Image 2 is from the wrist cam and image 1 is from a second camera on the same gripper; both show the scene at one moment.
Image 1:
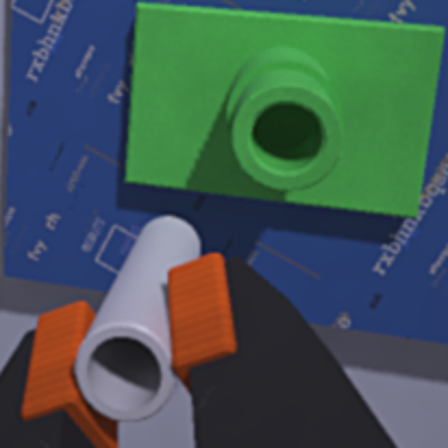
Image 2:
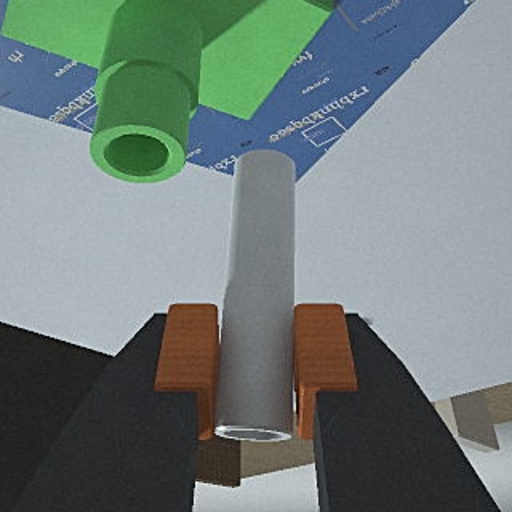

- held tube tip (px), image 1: [168, 248]
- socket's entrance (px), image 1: [286, 138]
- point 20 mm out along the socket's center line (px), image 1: [290, 167]
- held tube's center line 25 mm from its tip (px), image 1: [151, 295]
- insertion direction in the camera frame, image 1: [0.18, -0.16, 0.97]
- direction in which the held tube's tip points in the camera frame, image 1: [0.15, -0.05, 0.99]
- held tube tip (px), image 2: [264, 166]
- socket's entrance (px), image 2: [138, 156]
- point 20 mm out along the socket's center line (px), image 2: [127, 228]
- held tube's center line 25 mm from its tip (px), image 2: [259, 279]
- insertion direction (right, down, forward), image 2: [-0.02, -0.75, 0.67]
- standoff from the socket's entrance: 11 mm
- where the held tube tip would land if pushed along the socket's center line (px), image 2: [263, 127]
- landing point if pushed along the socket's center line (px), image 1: [175, 226]
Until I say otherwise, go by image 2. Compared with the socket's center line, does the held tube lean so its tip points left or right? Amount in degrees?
3 deg right
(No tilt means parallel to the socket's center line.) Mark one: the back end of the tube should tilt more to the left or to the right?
right
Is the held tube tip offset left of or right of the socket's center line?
right
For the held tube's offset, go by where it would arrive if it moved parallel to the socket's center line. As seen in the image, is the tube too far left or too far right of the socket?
Too far right
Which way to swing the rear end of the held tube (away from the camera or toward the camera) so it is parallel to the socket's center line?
toward
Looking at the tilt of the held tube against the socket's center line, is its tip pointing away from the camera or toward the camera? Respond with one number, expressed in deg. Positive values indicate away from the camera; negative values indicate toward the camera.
-6
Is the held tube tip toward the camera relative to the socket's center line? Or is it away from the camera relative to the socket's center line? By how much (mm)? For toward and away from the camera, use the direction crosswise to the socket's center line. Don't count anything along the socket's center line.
13 mm toward
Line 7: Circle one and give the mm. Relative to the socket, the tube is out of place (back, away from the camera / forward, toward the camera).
Forward, toward the camera, 13 mm
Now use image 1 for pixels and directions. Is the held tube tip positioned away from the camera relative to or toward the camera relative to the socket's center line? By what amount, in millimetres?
24 mm away
